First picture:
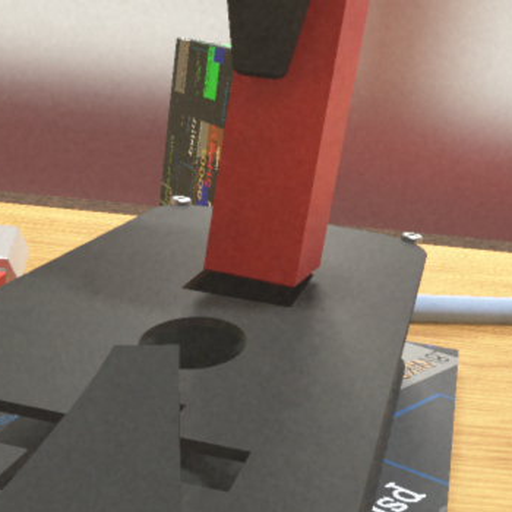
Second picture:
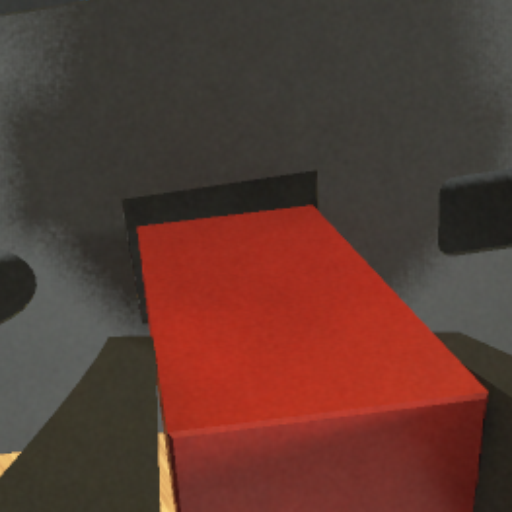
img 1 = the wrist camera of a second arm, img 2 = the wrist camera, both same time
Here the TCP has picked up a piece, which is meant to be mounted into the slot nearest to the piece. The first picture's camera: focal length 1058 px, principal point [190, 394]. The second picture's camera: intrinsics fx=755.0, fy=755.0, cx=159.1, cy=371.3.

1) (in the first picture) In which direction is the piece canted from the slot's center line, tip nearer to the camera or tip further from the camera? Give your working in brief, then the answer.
If it were straight, the piece would be seen about 77° from end-on
It's seen about 80° from end-on
Its tail end leans 80 - 77 = 3° further from the camera, so its tip points nearer to the camera
Final answer: Nearer
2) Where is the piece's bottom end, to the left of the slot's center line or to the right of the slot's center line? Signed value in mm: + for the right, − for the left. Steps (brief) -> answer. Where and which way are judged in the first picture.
Tip at [264, 269], slot at [251, 280]
Gap along the axis ≈ 3.4 mm
Pushed straight in, it lands at [262, 283]
Its miss has a component of 11.1 px to the right
Scale that way ≈ 4.27 px/mm
Offset = 11.1 / 4.27 = 2.6 mm
Final answer: 2.6
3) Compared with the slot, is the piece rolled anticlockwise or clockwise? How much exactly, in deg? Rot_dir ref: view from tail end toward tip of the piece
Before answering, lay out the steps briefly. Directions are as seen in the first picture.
Across its tip, its midline runs from [223, 260] to [305, 277]
Matched to the slot, that would run from [222, 261] to [306, 277]
So it's rolled about 2° clockwise
Final answer: Clockwise, 2°
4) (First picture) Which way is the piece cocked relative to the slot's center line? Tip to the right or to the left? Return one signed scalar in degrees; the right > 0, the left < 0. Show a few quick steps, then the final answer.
Tip at [264, 269]
50 mm back along its center line: [302, 45]
If it were straight, that would be at [295, 44]
The difference has a component of 6.9 px to the right
At about 4.6 px/mm, that's 6.9 / 4.6 = 1.5 mm
Its tail end leans asin(1.5 / 50) = 2° that way, so its tip points to the left
Final answer: -2
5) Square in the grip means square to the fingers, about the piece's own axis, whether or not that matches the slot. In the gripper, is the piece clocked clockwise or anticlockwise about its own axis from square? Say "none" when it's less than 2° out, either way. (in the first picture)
Anticlockwise
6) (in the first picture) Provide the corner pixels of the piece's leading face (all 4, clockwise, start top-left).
[205, 269], [239, 252], [317, 268], [292, 287]
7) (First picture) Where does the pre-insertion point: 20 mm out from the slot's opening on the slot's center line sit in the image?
[262, 196]
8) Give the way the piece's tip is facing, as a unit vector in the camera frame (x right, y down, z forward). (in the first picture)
[-0.15, 0.94, 0.30]
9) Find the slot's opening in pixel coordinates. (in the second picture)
[225, 250]
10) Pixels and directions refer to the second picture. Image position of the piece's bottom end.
[228, 270]
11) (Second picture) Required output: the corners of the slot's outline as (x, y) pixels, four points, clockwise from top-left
[120, 199], [317, 170], [323, 298], [142, 324]
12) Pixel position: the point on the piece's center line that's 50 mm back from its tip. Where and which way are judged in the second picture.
[287, 404]
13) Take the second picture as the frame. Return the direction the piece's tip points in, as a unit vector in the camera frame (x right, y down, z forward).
[-0.07, -0.46, 0.89]
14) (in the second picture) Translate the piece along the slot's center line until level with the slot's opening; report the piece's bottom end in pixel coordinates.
[226, 264]
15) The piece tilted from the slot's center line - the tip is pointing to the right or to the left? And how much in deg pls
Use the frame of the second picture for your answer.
Left, 3°
